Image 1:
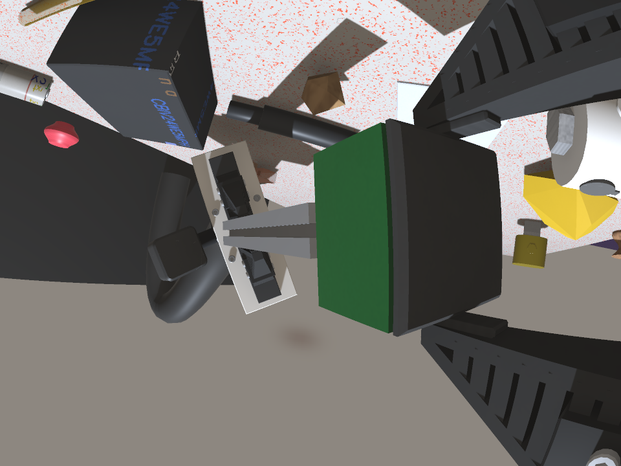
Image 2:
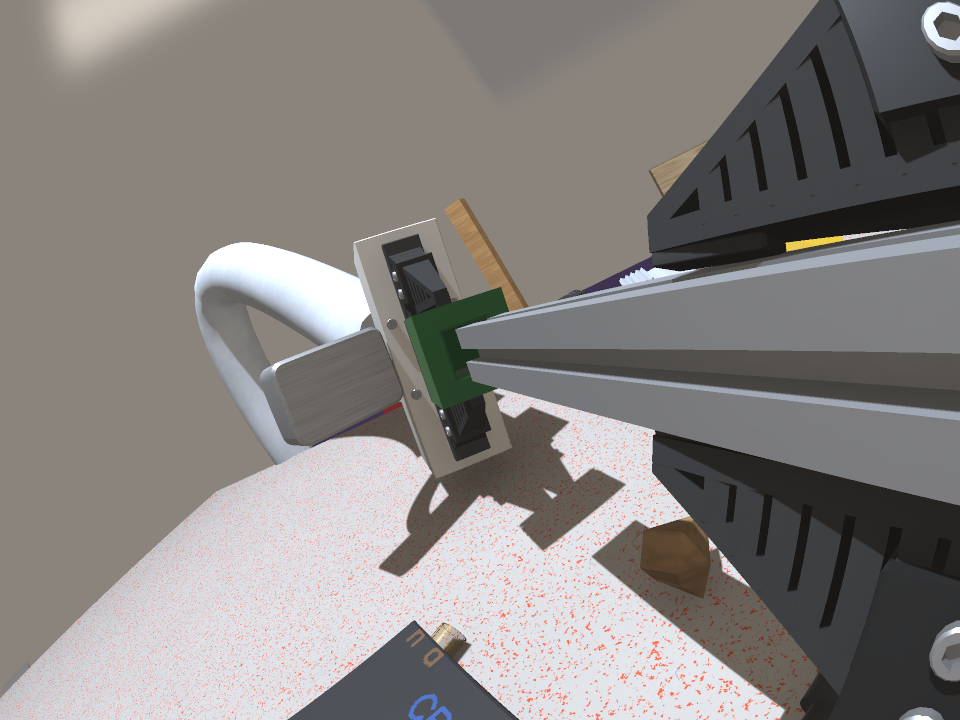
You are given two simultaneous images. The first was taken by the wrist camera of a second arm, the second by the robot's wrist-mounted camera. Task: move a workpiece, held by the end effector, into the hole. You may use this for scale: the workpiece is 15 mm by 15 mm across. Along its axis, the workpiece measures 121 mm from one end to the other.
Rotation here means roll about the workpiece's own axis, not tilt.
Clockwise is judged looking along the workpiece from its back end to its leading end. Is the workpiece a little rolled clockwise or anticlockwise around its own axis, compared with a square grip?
anticlockwise
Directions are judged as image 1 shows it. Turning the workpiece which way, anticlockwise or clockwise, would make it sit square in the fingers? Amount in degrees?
18° anticlockwise
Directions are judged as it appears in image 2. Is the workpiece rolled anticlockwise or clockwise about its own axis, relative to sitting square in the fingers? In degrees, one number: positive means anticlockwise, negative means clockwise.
18
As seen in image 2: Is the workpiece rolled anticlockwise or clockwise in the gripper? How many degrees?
18° anticlockwise
